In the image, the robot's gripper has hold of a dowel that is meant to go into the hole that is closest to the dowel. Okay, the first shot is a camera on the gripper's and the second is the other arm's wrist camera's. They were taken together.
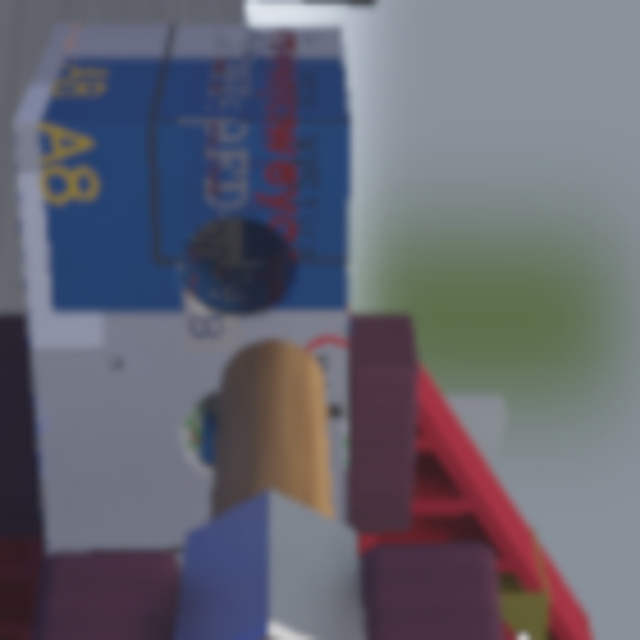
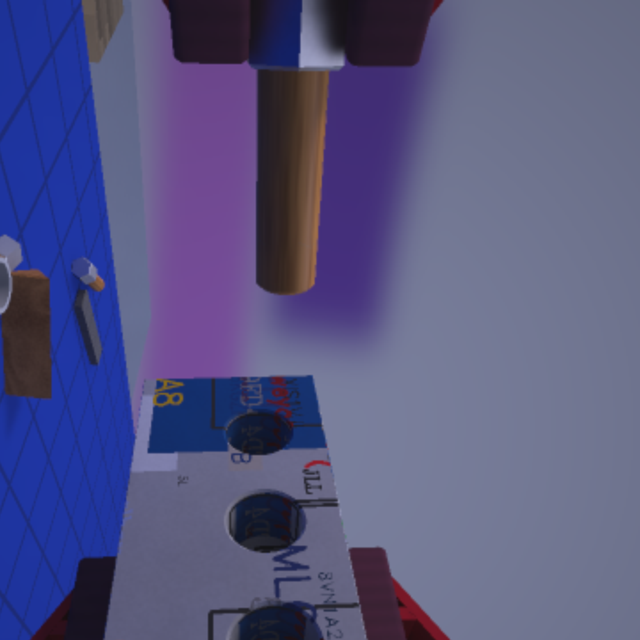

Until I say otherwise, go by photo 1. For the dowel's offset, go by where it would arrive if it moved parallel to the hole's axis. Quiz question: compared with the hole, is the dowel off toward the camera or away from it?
Toward it
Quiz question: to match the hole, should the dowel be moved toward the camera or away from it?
Away from it
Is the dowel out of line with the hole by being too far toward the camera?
Yes
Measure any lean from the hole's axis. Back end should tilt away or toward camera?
away
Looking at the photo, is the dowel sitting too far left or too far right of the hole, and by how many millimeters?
Too far right, 4.2 mm
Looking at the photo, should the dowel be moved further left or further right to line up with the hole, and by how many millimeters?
Further left, 4.2 mm
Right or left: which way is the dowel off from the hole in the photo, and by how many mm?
Right, 4.2 mm
